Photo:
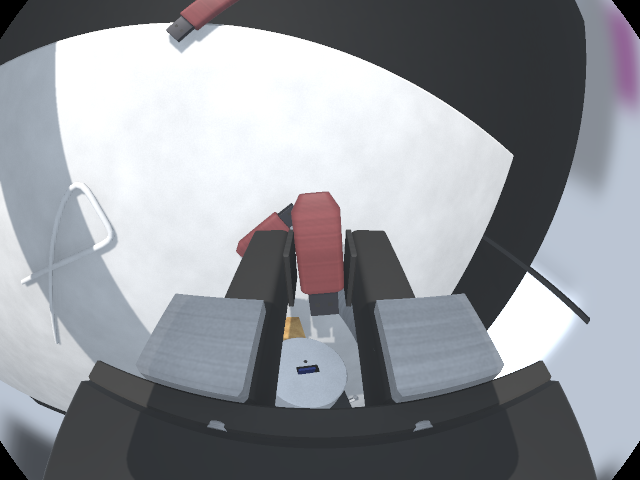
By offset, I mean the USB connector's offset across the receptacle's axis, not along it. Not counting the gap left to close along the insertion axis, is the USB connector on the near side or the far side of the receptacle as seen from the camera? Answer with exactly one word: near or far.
far
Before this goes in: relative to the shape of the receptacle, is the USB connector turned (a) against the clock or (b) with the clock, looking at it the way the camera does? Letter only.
b
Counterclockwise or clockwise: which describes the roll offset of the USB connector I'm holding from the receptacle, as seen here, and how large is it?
Clockwise, 18°.
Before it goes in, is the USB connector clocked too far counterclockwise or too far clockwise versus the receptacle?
clockwise
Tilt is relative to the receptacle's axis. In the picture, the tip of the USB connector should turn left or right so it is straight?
left
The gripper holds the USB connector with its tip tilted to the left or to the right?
The tip is tilted to the right.
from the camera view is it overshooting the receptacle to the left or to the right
to the left
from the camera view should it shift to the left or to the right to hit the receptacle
to the right
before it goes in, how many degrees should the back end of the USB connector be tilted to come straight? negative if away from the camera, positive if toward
+3°
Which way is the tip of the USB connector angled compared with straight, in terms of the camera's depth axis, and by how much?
Toward the camera, 3°
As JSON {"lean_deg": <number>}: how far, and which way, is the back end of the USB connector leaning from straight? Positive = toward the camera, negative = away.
{"lean_deg": -3}
